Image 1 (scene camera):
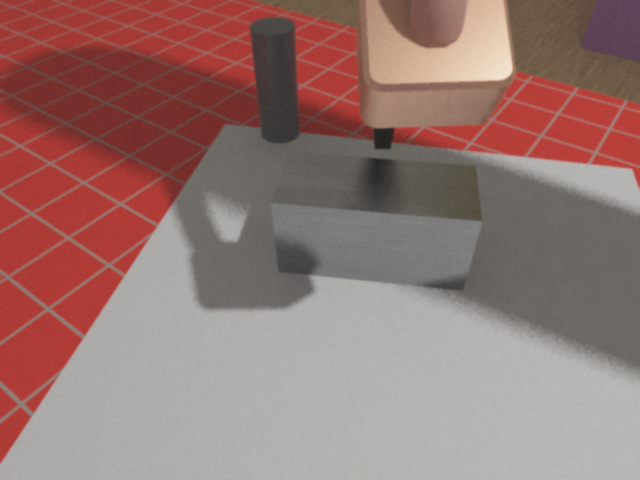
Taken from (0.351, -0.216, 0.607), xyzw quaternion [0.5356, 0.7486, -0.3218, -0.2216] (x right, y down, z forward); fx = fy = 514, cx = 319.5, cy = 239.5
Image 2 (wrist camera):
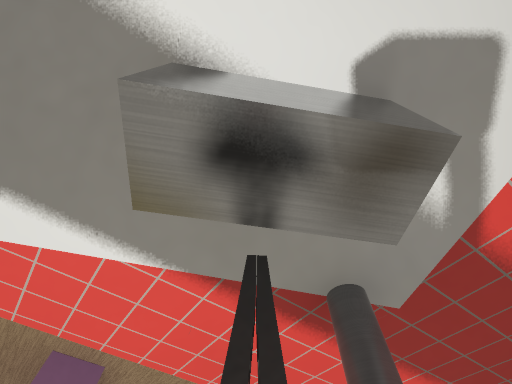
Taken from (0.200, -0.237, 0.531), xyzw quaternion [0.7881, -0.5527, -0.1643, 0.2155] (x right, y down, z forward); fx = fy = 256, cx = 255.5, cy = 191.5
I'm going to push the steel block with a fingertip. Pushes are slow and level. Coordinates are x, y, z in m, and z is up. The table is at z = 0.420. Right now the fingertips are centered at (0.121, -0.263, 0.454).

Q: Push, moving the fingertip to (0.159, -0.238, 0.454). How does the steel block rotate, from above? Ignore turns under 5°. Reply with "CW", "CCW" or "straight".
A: CW

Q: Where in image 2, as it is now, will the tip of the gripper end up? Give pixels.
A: (223, 170)

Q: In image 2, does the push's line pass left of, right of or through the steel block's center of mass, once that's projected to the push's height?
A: Left of it
